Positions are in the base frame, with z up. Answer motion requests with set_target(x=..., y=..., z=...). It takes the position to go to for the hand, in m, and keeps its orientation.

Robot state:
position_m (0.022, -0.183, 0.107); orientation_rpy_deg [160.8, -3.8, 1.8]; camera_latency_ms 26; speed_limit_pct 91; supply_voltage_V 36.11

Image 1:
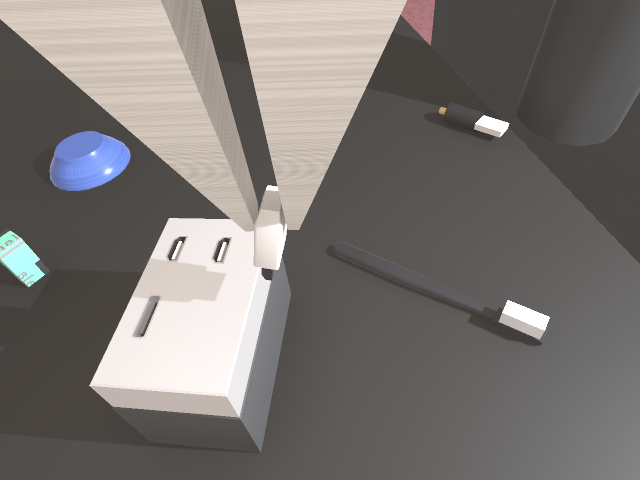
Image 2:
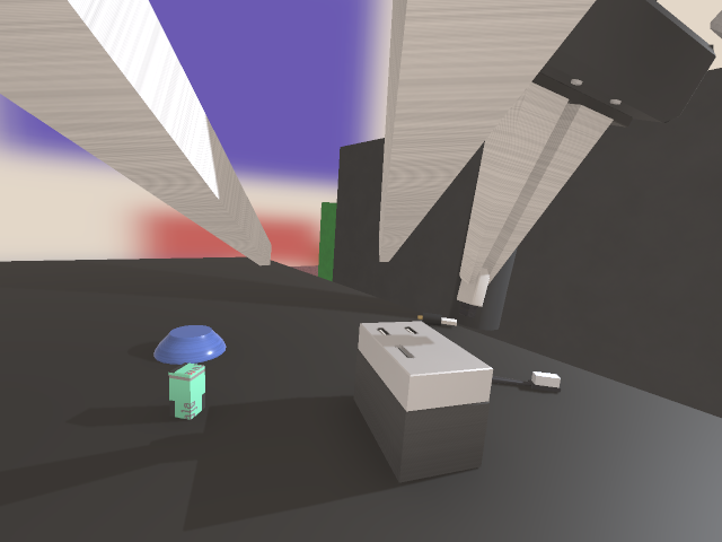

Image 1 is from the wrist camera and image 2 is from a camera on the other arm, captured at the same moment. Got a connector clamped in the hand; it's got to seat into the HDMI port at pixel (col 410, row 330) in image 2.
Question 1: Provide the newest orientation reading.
[160.8, -3.8, 1.8]
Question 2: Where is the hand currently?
(0.022, -0.183, 0.107)
